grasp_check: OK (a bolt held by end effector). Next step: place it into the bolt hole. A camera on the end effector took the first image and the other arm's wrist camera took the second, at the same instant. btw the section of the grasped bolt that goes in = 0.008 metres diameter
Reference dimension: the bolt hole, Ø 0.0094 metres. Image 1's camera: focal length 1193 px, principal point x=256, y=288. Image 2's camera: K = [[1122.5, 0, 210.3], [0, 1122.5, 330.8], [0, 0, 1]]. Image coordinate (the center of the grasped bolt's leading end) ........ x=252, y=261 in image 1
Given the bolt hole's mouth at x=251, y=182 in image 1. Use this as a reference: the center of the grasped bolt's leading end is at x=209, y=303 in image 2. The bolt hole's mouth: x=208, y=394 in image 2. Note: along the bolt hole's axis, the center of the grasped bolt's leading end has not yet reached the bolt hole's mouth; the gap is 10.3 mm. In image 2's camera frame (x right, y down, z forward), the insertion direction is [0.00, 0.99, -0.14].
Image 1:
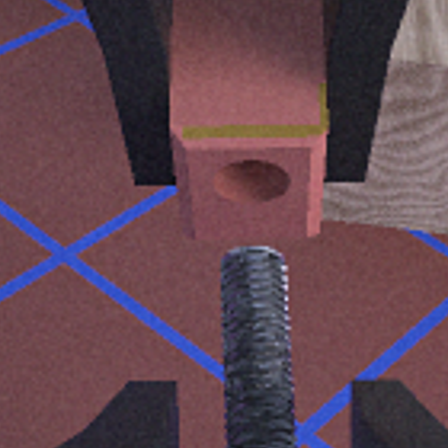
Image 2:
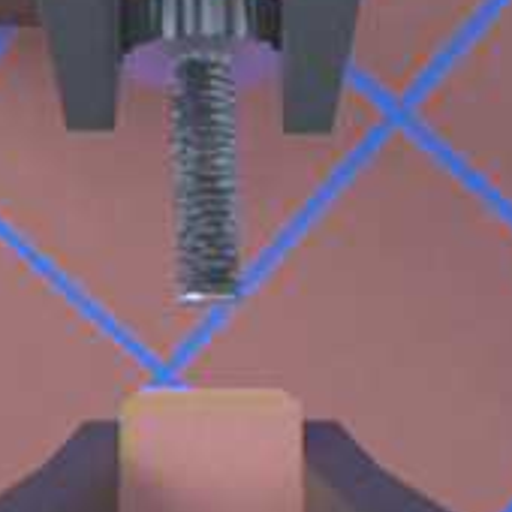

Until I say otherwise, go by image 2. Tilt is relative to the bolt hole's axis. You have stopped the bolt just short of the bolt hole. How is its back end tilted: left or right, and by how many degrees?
Left, 2°
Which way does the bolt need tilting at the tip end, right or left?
Left
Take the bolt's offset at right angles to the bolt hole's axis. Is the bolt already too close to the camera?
No
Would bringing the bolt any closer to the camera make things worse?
No
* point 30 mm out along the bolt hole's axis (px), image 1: x=254, y=410
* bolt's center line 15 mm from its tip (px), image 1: x=258, y=375
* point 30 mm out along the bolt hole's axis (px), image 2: x=208, y=131
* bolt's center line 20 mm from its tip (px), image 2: x=203, y=131
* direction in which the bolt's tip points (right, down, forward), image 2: [0.03, 0.99, -0.11]
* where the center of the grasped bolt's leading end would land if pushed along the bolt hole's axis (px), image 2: x=209, y=395
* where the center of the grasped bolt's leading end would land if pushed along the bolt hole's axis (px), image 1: x=251, y=188
